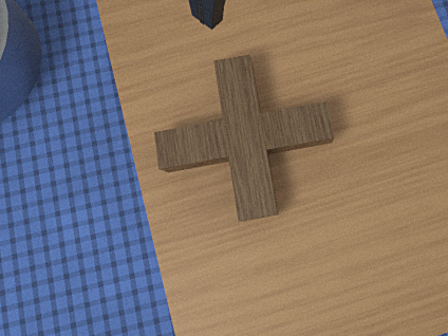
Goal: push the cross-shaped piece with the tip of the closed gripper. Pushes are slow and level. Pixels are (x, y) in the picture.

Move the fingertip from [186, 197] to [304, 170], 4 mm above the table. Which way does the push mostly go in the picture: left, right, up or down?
right

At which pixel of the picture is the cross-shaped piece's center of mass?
[246, 137]

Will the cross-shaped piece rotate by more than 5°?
Yes.
